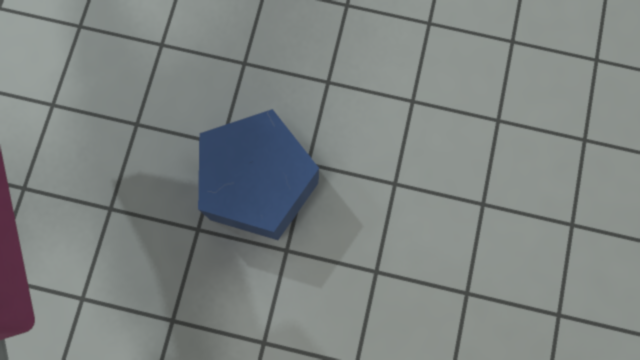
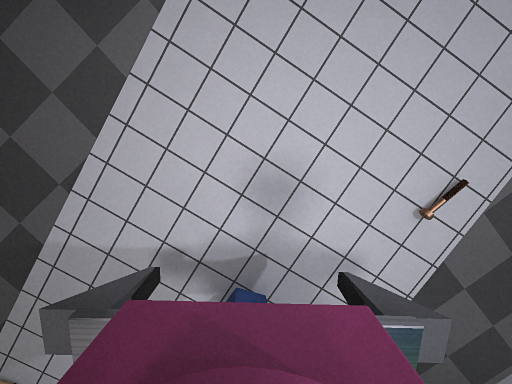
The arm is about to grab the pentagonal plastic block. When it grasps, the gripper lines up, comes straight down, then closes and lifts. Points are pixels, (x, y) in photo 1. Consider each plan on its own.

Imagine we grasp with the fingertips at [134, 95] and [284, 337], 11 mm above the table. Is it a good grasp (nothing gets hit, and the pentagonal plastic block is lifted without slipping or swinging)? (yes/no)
no

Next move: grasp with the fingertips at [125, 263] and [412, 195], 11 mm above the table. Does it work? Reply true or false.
false

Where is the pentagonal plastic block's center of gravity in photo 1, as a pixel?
[256, 177]

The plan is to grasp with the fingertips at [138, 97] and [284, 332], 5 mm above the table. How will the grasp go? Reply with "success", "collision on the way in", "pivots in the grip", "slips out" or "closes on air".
slips out

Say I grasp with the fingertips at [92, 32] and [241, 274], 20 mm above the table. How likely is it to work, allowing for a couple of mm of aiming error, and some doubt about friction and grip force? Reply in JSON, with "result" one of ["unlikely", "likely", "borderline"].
{"result": "unlikely"}
